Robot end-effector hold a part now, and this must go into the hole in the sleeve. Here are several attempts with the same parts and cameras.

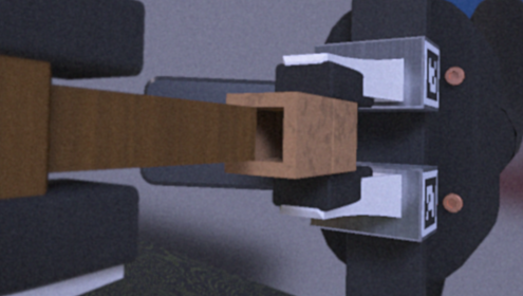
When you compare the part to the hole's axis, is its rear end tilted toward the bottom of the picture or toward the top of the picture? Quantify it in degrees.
0 degrees

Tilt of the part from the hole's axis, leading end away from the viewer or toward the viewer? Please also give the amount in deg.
0 degrees

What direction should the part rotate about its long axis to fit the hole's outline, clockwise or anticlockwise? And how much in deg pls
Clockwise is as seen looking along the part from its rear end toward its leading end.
0 degrees

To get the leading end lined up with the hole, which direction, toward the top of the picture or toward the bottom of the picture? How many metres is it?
0.0000 m

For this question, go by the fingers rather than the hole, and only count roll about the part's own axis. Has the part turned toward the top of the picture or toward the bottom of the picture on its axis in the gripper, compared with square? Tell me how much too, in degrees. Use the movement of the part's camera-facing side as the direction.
0 degrees
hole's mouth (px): (259, 134)

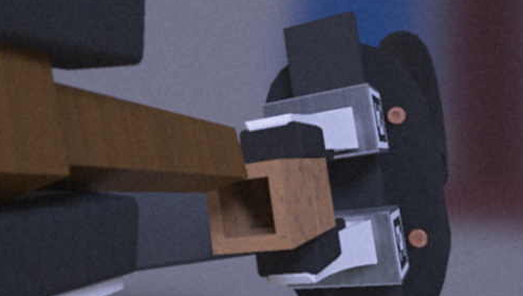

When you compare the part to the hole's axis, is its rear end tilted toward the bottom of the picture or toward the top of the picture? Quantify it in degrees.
5 degrees up

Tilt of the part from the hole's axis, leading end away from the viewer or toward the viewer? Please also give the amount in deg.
3 degrees toward

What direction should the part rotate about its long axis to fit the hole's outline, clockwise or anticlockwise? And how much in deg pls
10 degrees clockwise

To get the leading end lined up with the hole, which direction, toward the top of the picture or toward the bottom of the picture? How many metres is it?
0.0075 m down

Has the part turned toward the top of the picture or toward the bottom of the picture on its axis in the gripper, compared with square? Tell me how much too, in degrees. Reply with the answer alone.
21 degrees up
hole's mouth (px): (245, 208)

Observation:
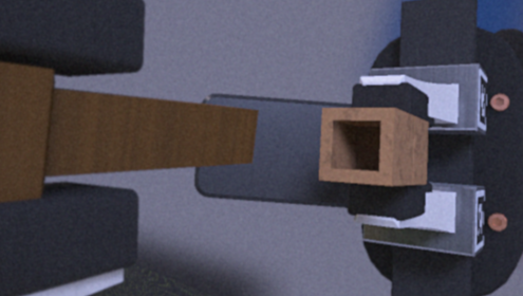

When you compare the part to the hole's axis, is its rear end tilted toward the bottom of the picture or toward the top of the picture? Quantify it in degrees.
4 degrees down

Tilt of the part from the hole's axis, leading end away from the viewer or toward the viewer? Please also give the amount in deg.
0 degrees

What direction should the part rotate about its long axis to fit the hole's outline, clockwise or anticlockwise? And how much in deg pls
6 degrees anticlockwise

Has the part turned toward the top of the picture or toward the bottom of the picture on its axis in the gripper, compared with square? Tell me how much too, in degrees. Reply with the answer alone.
6 degrees down
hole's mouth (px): (355, 145)

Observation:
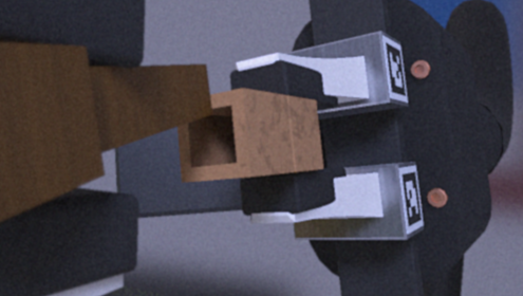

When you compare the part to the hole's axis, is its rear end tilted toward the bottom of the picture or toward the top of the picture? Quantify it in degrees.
8 degrees down

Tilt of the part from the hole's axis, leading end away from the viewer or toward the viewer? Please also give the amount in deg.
19 degrees away

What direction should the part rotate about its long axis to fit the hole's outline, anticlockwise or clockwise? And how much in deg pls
3 degrees anticlockwise

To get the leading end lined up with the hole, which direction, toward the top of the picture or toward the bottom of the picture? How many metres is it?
0.0066 m down

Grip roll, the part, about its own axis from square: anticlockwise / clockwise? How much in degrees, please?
7 degrees anticlockwise
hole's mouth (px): (211, 137)

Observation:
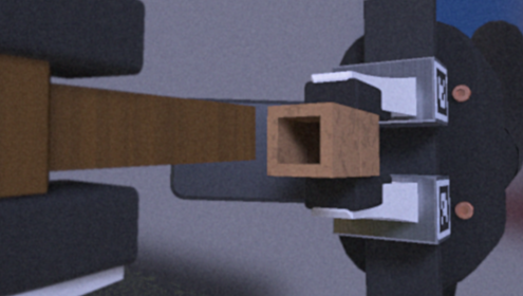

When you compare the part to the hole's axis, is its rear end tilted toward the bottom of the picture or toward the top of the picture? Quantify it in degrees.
2 degrees down

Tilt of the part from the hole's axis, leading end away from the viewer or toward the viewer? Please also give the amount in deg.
0 degrees

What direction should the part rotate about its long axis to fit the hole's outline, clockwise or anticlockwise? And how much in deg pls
1 degree anticlockwise

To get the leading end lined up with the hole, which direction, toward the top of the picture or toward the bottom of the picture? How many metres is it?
0.0000 m

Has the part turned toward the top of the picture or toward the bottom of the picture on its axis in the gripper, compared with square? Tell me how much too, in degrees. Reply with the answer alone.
2 degrees up
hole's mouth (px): (298, 140)

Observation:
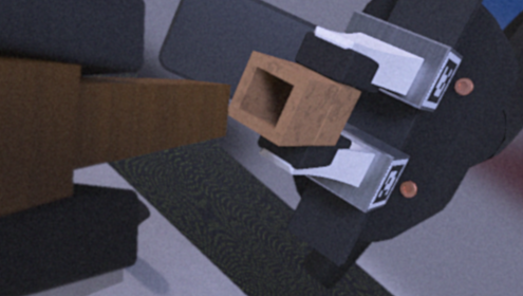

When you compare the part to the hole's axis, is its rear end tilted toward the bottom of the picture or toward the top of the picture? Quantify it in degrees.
4 degrees down

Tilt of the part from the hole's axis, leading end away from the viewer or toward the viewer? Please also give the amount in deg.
12 degrees away

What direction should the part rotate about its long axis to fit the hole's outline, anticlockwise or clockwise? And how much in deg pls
19 degrees clockwise

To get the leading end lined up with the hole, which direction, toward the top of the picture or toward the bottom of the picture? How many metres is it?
0.0028 m up

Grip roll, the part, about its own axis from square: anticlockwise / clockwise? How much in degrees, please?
7 degrees clockwise
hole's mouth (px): (265, 97)

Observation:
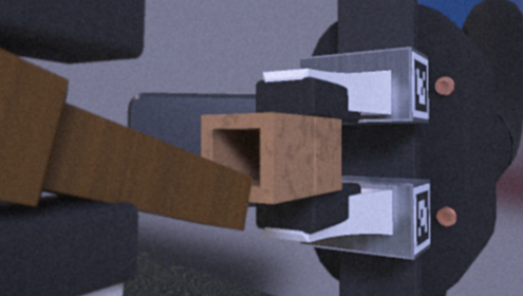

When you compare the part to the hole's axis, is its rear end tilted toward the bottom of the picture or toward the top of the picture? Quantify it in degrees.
14 degrees up

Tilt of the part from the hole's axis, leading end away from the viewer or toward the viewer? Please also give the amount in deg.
3 degrees away

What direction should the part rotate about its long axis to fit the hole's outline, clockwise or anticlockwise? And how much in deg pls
2 degrees anticlockwise

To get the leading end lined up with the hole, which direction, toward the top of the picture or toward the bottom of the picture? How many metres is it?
0.0063 m up

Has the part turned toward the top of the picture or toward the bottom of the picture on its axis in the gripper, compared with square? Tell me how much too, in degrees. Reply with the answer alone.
0 degrees
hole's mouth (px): (235, 157)
